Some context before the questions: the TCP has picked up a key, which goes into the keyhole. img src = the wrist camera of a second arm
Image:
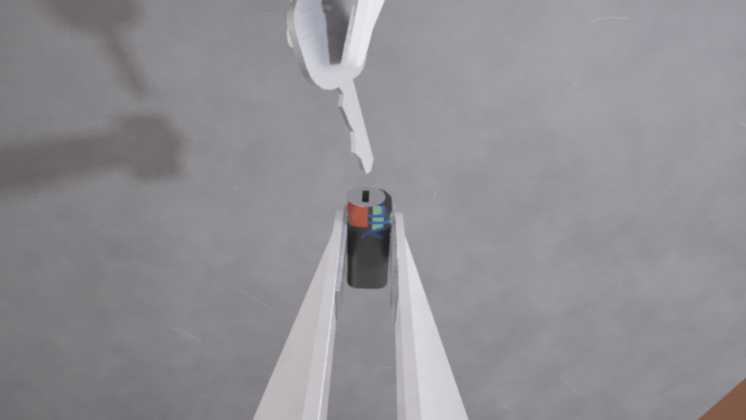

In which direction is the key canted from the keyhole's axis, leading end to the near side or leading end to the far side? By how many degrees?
1° to the near side
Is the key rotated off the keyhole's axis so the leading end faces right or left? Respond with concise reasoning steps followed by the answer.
Leading end at [366, 172]
50 mm back along its center line: [326, 21]
If it were straight, that would be at [371, 17]
The difference has a component of 45.3 px left
At about 3.44 px/mm, that's 45.3 / 3.44 = 13.2 mm
Its rear end leans asin(13.2 / 50) = 15° that way, so its leading end points right
=> Right
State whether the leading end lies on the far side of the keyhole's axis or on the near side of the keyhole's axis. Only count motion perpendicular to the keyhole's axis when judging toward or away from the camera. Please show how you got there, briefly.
Leading end at [366, 172], keyhole at [365, 196]
Gap along the axis ≈ 8.0 mm
Pushed straight in, it lands at [366, 192]
Its miss has a component of 4.2 px to the far side
Scale that way ≈ 1.39 px/mm
Offset = 4.2 / 1.39 = 3.0 mm
=> Far side
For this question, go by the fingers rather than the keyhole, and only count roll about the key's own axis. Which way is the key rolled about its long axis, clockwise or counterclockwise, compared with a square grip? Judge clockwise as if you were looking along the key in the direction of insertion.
Clockwise
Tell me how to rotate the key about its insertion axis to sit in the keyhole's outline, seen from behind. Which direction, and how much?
Counterclockwise, 36 degrees
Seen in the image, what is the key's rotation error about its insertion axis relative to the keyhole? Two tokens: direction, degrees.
clockwise 36
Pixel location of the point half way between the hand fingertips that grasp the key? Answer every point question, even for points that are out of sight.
[326, 56]
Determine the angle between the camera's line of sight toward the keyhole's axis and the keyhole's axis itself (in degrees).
60
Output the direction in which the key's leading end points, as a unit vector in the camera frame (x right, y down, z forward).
[0.23, 0.84, 0.49]
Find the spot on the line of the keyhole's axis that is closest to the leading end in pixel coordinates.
[366, 176]
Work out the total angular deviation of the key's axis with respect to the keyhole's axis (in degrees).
15
